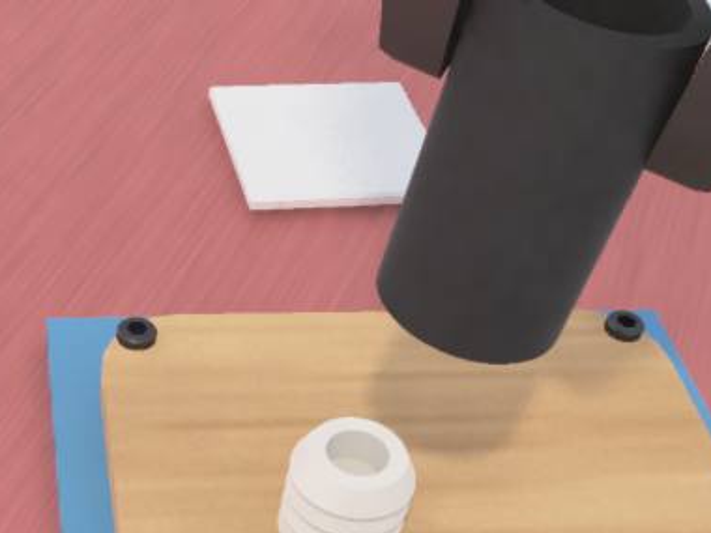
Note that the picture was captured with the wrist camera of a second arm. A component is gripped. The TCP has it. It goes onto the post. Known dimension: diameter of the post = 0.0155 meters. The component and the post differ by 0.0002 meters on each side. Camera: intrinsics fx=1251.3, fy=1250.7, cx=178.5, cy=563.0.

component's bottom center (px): [467, 303]
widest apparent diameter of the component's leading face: 192 px
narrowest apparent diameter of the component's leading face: 107 px
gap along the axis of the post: 23.6 mm
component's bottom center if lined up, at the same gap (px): [400, 295]
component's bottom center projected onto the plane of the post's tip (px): [416, 459]
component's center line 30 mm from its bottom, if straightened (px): [556, 30]
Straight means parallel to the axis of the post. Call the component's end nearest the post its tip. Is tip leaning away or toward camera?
toward
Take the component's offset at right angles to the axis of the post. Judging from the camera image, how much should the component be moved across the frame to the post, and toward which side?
7.0 mm toward the left
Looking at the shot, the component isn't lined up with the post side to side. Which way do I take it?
Left
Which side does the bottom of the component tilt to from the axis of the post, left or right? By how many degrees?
left, 4.6°
